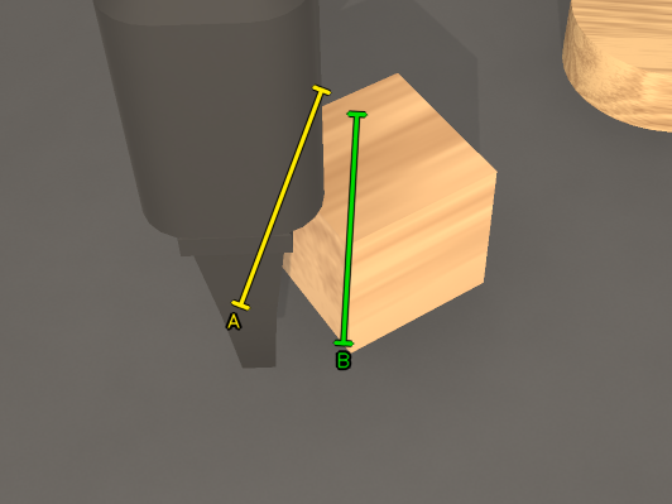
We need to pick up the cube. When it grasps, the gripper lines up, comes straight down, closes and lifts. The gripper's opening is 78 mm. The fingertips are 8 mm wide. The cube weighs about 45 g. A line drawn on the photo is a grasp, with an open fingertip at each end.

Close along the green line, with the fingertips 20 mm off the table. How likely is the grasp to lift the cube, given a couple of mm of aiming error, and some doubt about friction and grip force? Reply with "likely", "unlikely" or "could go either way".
likely
